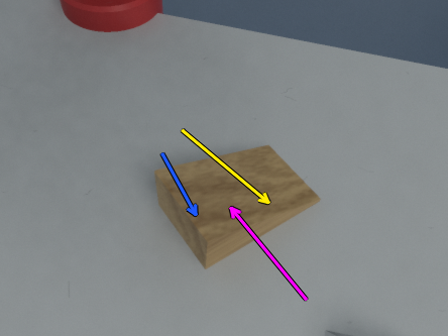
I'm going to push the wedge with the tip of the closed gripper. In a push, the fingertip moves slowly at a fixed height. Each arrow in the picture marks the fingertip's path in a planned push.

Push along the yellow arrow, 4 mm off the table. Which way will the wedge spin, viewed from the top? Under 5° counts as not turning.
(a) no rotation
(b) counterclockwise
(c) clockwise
c
